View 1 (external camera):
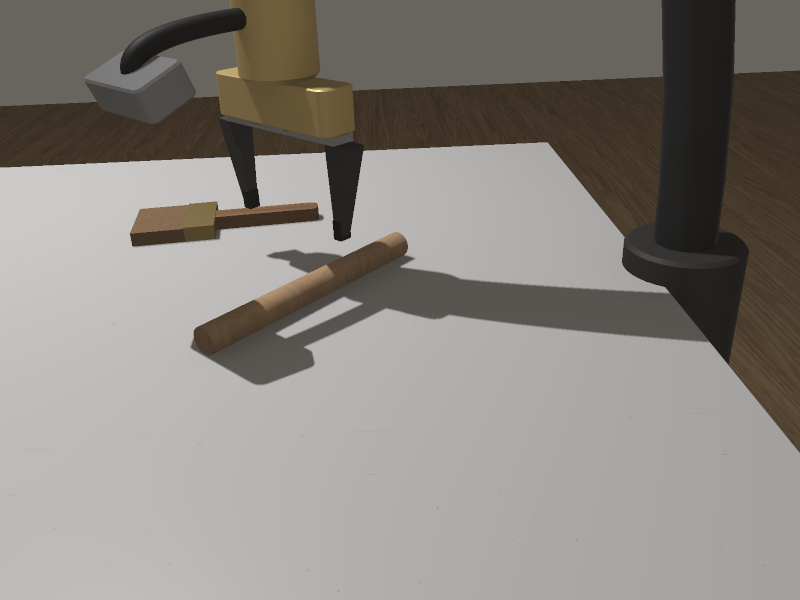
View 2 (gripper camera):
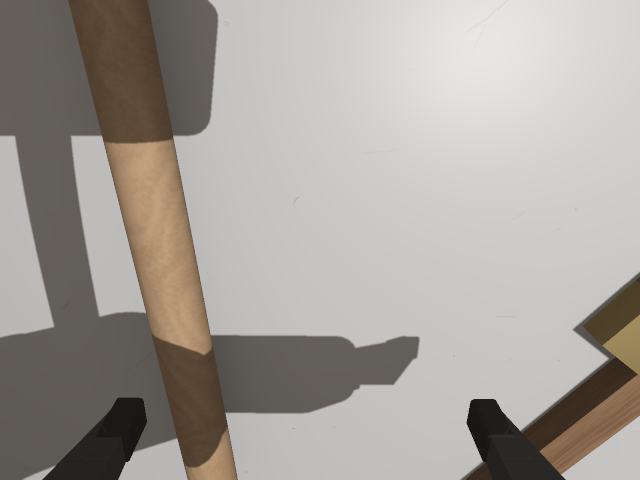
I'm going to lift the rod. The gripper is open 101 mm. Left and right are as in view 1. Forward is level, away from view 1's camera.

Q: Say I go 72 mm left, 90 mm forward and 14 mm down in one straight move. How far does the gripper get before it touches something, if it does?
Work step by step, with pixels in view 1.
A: Path of the gripper's tip: [294, 221] to [227, 203]
Height above the table: 41 mm to 26 mm
Nothing is in the way.
Answer: All the way
